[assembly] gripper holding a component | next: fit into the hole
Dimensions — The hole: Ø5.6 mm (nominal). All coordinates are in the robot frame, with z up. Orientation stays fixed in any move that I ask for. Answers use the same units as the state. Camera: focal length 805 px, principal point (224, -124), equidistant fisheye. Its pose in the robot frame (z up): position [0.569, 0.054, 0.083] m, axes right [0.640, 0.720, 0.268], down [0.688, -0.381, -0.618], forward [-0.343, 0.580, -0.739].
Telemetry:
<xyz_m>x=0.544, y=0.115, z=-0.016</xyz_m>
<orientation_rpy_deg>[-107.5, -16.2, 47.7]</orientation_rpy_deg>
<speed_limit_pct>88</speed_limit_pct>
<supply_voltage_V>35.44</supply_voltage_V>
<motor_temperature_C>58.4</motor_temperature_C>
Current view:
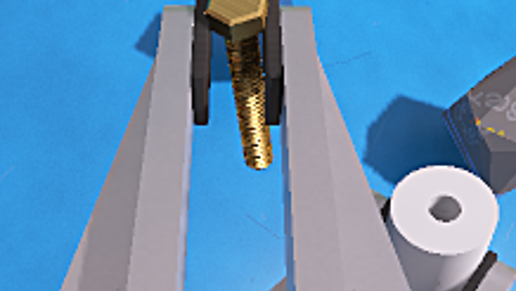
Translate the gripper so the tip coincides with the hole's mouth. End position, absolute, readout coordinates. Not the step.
x=0.571, y=0.129, z=-0.005

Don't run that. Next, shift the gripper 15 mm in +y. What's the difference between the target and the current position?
x=0.000, y=0.015, z=0.000
